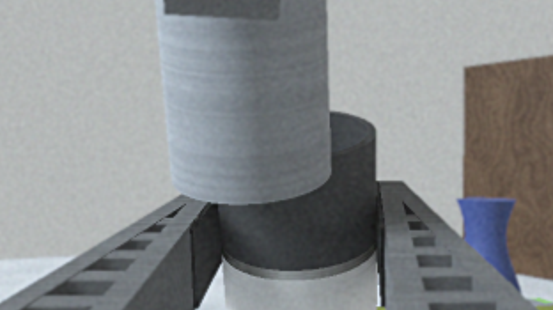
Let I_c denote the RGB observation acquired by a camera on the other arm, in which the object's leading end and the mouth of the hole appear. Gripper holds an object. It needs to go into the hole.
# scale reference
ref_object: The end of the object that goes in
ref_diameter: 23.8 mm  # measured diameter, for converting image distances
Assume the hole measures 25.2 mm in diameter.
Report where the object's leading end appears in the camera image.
(252, 173)
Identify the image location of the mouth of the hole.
(295, 132)
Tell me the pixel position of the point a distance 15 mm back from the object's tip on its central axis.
(246, 76)
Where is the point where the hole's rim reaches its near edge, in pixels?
(298, 156)
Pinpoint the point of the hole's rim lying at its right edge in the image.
(367, 128)
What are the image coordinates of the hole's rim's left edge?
(222, 135)
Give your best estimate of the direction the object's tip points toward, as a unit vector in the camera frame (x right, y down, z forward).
[0.01, 0.95, 0.32]
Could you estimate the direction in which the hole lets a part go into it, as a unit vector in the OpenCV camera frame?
[0.01, 0.95, 0.32]
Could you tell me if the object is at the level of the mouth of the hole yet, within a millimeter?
Yes
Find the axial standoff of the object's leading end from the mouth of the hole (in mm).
0
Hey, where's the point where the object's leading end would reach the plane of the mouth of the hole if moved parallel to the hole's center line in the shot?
(252, 173)
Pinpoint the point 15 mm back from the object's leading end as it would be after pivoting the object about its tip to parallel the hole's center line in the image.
(246, 76)
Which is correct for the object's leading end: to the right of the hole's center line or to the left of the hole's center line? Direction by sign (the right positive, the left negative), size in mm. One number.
-7
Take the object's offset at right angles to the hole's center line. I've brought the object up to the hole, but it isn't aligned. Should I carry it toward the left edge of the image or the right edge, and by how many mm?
The right edge, 7 mm
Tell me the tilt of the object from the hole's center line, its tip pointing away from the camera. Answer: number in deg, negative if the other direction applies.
0
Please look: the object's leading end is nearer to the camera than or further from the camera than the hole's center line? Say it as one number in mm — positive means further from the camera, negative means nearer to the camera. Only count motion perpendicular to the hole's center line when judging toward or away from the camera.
-19
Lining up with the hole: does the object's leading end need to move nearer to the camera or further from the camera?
Further
